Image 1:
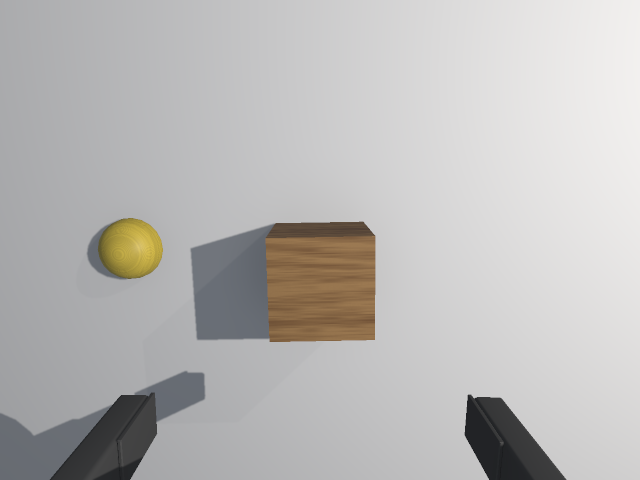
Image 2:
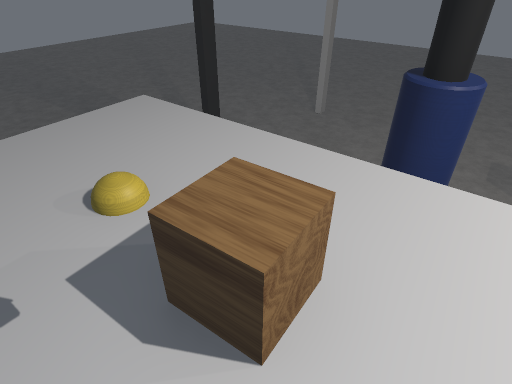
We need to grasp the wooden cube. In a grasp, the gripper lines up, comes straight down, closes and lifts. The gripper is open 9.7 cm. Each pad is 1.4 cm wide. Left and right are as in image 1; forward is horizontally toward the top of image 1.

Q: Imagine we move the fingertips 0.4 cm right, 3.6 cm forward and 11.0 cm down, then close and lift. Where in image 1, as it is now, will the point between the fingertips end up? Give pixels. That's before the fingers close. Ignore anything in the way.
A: (319, 239)

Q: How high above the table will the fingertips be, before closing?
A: 2.0 cm

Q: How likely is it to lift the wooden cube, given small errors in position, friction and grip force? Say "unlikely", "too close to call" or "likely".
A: likely
